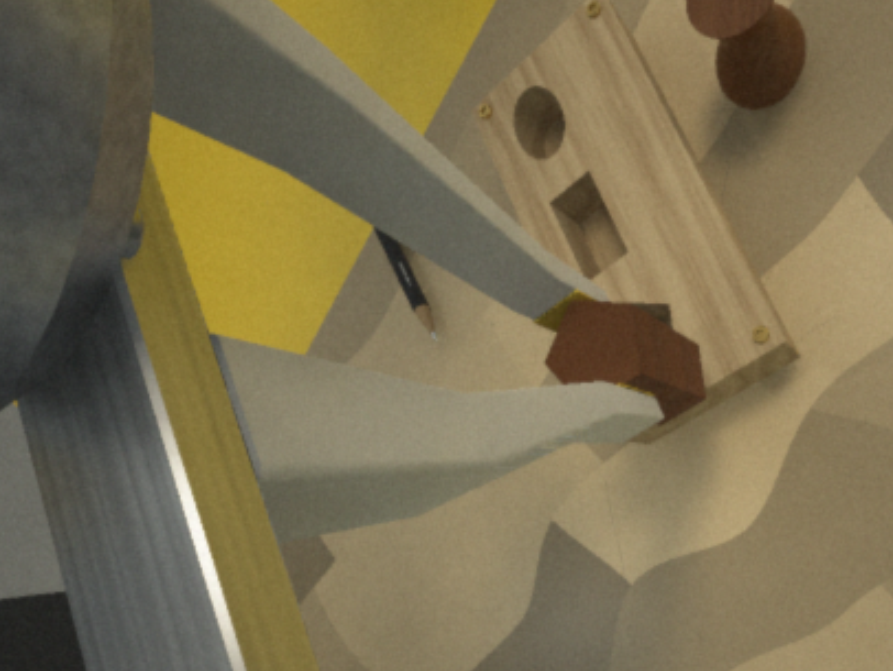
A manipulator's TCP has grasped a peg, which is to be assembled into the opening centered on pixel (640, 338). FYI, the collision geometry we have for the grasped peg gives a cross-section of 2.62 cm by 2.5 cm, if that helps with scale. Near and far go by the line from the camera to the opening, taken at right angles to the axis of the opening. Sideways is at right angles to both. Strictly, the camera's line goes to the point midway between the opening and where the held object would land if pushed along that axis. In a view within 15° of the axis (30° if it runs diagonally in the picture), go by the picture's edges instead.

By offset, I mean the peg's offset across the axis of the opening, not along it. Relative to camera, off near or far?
Near

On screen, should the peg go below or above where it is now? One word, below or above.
above

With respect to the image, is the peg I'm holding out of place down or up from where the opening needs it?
down

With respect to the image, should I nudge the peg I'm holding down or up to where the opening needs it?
up
